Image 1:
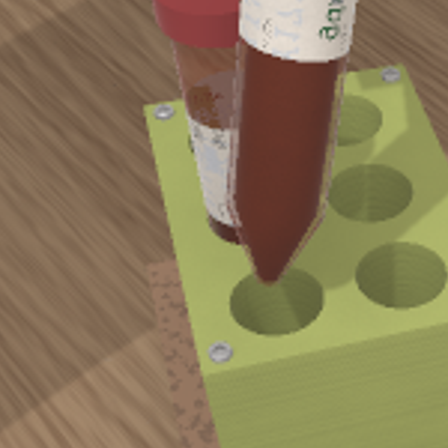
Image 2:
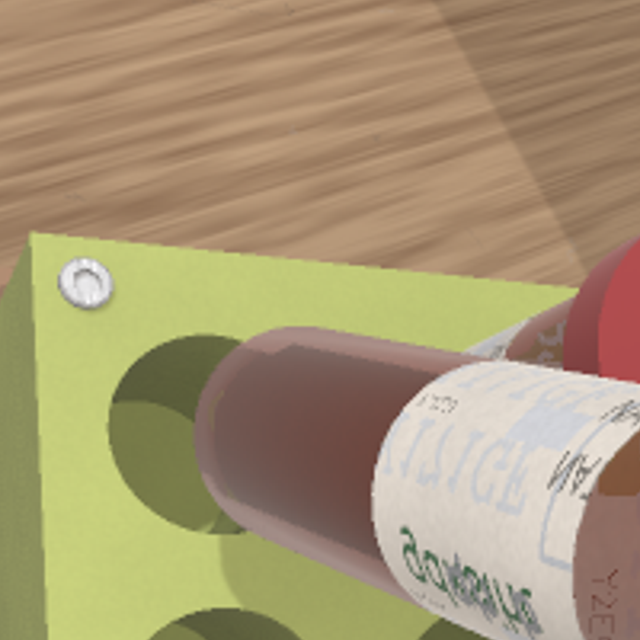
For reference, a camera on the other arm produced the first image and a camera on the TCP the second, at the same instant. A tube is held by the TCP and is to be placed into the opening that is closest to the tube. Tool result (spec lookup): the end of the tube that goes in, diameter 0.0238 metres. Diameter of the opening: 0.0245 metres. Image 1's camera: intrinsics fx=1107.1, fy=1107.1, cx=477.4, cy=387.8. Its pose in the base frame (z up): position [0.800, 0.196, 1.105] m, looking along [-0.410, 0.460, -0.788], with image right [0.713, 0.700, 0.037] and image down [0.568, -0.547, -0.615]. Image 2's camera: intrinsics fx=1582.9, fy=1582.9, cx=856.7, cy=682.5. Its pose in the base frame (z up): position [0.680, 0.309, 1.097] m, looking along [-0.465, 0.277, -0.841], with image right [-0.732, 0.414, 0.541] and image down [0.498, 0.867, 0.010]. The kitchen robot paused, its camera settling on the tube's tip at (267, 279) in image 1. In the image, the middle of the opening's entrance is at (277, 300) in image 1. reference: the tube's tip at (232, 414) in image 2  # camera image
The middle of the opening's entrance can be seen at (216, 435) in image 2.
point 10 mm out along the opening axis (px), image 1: (272, 273)
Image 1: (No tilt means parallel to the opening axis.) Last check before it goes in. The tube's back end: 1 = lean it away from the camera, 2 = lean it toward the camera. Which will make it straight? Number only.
2
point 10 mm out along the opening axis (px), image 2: (234, 424)
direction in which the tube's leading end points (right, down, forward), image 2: [-0.65, -0.23, 0.72]
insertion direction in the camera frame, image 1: [-0.04, 0.62, 0.79]
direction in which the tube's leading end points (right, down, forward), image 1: [-0.21, 0.76, 0.62]
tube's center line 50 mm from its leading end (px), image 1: (288, 97)
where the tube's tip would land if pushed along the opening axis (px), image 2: (219, 423)
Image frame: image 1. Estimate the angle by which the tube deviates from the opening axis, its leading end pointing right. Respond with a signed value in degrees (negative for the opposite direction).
-13
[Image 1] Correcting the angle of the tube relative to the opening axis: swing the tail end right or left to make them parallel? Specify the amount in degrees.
left, 13°
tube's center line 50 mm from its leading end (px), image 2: (425, 473)
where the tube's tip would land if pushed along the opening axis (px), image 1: (271, 300)
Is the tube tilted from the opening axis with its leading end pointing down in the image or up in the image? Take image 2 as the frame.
up
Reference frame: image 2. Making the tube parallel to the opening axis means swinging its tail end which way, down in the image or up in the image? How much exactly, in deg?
up, 13°
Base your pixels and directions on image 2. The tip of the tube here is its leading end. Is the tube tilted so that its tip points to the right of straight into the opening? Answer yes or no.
no
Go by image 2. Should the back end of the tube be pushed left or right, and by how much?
Left, 9°
